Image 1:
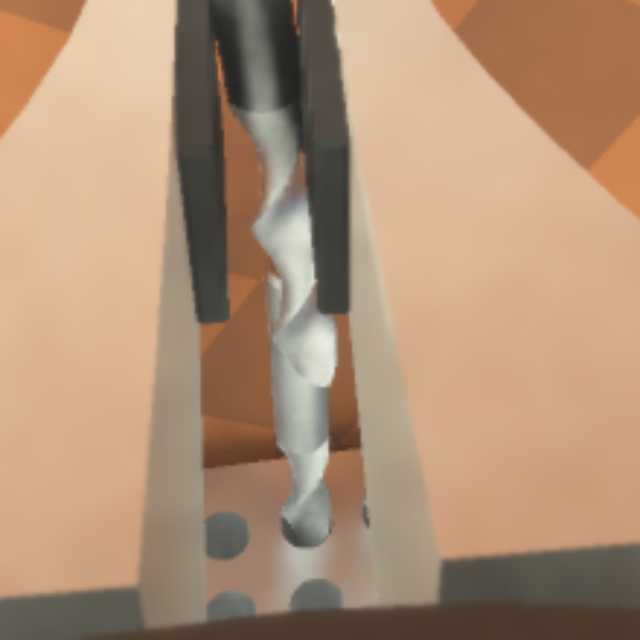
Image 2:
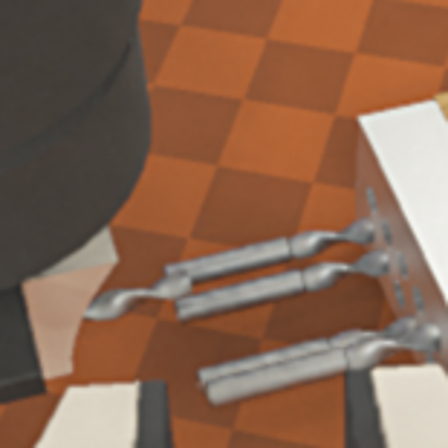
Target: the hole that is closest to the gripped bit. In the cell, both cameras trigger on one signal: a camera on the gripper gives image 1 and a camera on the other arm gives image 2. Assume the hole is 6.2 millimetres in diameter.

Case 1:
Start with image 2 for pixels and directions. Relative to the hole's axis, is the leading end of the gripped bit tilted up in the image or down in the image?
Up

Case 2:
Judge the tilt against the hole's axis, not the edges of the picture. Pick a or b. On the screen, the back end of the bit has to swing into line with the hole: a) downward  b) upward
b

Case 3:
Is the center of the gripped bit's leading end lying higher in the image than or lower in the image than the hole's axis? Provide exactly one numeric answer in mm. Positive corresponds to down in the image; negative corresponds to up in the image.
0.4

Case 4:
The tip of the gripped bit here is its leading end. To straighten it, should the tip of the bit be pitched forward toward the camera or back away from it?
The tip should be pitched forward toward the camera.

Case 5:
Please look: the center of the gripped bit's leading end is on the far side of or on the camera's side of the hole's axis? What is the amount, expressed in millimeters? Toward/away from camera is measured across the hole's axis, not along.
Far side, 0.8 mm
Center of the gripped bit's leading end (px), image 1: (309, 364)
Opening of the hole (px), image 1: (317, 605)
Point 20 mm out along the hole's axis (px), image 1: (313, 510)
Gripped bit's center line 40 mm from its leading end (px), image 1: (257, 38)
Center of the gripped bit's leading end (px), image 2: (189, 282)
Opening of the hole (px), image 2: (386, 232)
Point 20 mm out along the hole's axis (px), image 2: (297, 253)
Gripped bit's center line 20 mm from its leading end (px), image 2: (96, 310)
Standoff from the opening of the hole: 43.8 mm
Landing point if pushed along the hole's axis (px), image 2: (386, 234)
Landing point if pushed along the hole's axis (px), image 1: (317, 596)
